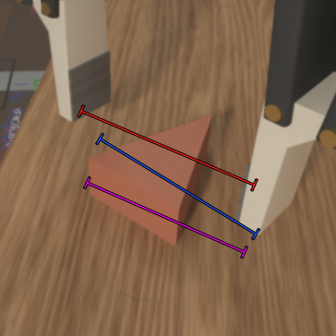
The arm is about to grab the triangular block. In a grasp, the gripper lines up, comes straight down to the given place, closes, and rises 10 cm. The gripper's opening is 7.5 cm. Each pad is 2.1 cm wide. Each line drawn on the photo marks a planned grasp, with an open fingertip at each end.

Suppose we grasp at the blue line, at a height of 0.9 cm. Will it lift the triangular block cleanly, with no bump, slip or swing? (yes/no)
yes
